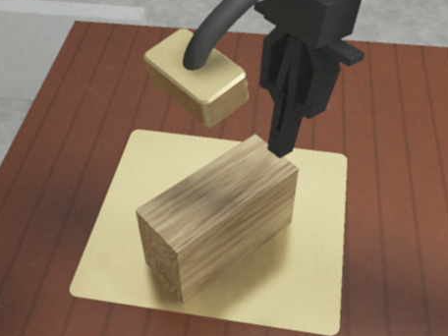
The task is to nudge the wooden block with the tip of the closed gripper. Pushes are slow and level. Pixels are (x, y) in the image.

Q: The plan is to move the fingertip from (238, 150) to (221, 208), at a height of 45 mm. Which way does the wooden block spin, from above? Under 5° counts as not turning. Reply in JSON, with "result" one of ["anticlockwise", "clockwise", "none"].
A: {"result": "clockwise"}
